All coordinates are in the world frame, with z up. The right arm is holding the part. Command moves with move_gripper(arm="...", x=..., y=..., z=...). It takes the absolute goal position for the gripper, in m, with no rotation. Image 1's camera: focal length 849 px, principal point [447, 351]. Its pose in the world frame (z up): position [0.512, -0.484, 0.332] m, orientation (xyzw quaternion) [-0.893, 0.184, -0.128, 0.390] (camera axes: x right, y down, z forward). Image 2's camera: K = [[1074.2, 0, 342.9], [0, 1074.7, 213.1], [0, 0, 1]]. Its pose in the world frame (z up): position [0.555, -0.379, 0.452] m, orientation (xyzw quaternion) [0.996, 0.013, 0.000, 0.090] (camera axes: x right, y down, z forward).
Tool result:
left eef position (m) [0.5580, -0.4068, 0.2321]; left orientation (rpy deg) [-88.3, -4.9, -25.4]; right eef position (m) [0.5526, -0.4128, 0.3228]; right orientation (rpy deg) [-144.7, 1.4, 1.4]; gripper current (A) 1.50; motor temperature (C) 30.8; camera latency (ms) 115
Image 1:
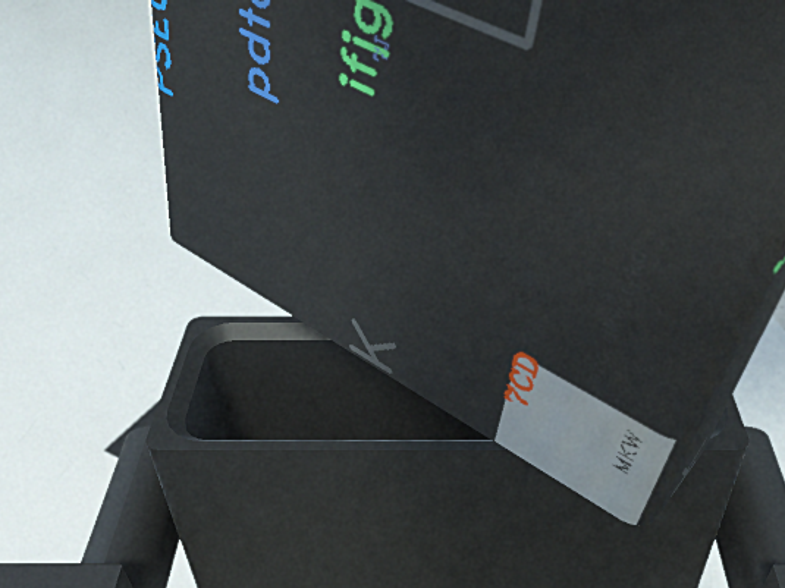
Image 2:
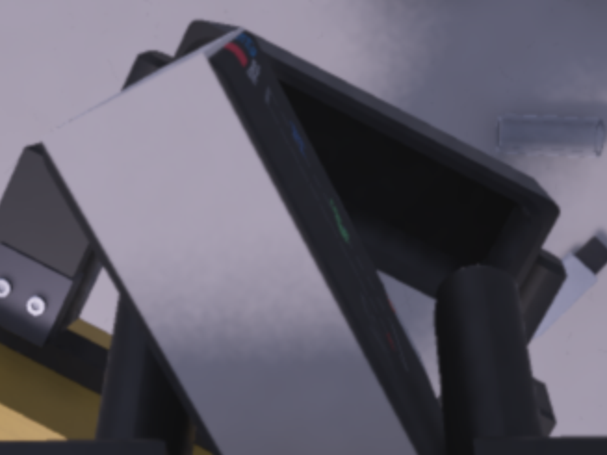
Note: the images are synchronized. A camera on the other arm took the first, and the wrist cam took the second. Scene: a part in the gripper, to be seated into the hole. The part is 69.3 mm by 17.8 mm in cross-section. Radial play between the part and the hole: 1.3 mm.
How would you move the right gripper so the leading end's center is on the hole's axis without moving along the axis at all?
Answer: move_gripper(arm="right", x=0.5599, y=-0.4055, z=0.3231)
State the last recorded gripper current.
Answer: 1.50 A
